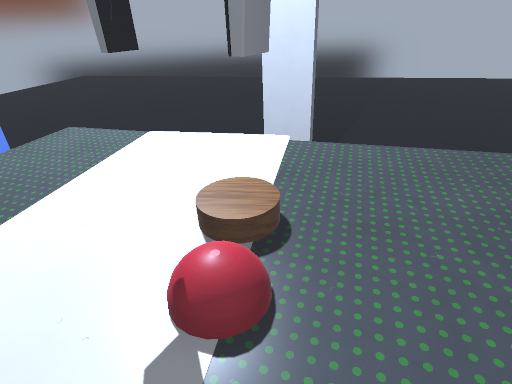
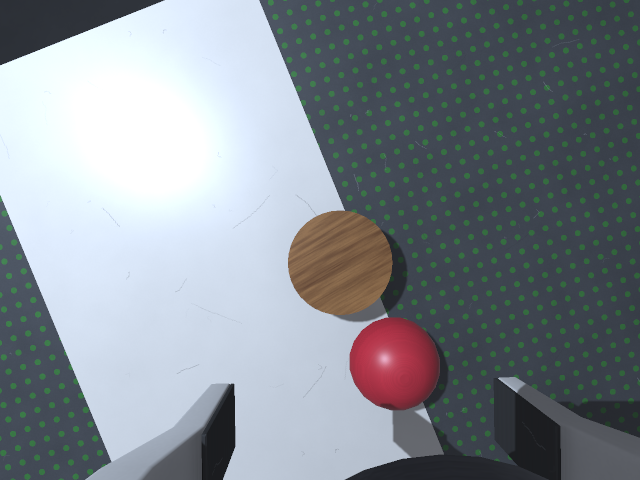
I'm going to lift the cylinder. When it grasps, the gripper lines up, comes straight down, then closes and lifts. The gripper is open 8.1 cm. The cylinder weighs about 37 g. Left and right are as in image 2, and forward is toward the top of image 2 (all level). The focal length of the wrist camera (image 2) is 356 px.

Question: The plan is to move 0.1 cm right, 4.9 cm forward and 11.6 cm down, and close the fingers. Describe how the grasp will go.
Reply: It's held firmly, and lifts cleanly.

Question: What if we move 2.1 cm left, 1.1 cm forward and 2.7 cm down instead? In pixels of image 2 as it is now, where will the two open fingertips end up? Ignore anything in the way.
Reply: (195, 352) and (404, 348)

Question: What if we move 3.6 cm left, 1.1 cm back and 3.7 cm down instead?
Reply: (167, 398) and (363, 393)

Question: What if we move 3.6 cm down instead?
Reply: (254, 371) and (450, 367)

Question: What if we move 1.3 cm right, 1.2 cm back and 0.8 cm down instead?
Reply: (278, 437) and (517, 431)

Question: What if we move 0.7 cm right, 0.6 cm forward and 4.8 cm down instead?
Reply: (275, 347) and (456, 343)

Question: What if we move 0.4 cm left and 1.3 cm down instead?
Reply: (232, 396) and (464, 391)

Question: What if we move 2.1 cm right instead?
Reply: (303, 414) and (560, 408)
